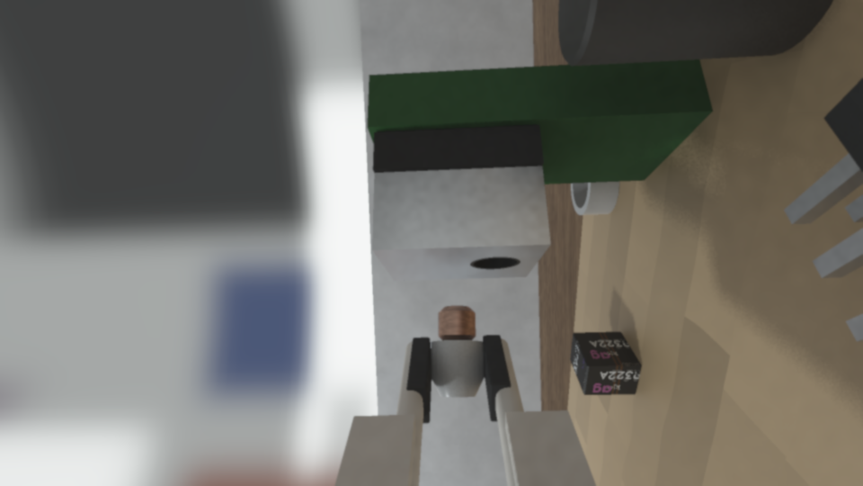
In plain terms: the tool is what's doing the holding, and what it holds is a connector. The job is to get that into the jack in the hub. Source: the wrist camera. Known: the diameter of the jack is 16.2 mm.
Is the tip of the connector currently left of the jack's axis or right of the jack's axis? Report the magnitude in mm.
16 mm left
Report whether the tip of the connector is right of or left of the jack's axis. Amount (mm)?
16 mm left
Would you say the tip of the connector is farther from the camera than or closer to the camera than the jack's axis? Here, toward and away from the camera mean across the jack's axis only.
farther
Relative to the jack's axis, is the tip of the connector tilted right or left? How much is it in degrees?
1° right
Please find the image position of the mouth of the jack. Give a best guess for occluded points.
(495, 263)
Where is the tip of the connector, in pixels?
(456, 307)
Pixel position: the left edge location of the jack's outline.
(473, 264)
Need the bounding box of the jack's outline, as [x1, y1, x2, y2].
[473, 257, 517, 268]
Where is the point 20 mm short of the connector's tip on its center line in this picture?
(457, 357)
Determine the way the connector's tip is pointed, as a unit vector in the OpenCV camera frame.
[0.00, -0.95, 0.31]
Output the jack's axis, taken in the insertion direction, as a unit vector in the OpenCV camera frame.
[-0.02, -0.95, 0.30]
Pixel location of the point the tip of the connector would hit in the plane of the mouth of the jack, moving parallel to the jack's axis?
(455, 277)
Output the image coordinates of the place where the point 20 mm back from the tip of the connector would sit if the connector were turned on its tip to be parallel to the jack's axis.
(458, 357)
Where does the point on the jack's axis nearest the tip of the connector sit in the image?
(497, 297)
